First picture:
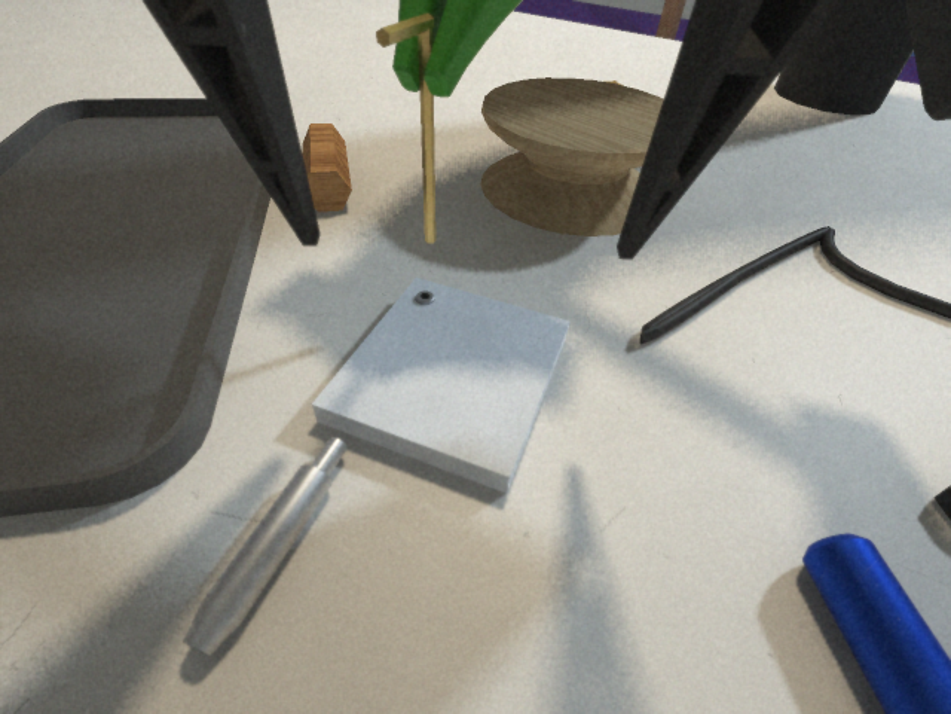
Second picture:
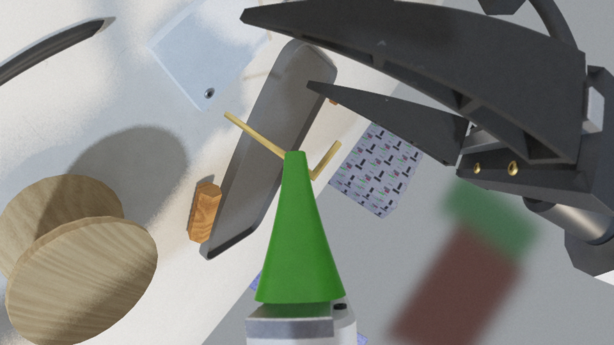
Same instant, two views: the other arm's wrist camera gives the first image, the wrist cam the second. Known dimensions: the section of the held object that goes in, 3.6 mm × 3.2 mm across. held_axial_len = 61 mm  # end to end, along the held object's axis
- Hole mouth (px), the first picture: (425, 296)
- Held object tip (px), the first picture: (430, 241)
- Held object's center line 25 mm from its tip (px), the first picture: (428, 164)
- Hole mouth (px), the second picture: (210, 94)
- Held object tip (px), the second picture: (225, 113)
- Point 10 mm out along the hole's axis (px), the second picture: (220, 100)
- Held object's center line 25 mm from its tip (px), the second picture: (258, 137)
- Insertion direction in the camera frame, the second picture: [-0.81, -0.54, 0.23]
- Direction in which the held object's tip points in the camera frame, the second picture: [-0.79, -0.57, 0.22]
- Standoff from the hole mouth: 19.1 mm
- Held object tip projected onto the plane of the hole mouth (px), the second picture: (204, 100)
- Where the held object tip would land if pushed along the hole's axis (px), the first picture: (431, 288)
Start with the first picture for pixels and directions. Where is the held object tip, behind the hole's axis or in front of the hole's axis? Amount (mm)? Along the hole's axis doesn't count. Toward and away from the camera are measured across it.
Behind, 4.3 mm
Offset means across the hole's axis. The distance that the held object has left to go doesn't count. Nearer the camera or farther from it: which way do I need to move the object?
Nearer the camera.
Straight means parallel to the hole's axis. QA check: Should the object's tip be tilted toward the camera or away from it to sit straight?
The tip should be tilted 2° away from the camera.
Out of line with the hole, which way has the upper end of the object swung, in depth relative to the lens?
Away from the lens
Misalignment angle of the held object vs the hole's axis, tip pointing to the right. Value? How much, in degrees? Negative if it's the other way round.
0
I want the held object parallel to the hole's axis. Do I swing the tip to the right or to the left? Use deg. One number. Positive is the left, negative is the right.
0
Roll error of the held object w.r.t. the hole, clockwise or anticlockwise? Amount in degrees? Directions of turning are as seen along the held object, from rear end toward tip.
Can't tell exactly from this view: somewhere between 12° clockwise and 26° anticlockwise. A closer look or another angle would help.
